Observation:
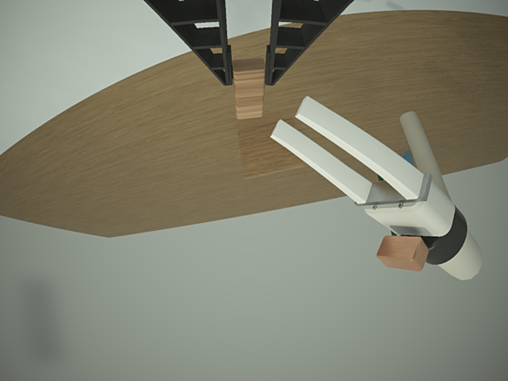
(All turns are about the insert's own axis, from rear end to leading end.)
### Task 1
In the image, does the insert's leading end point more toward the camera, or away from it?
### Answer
away
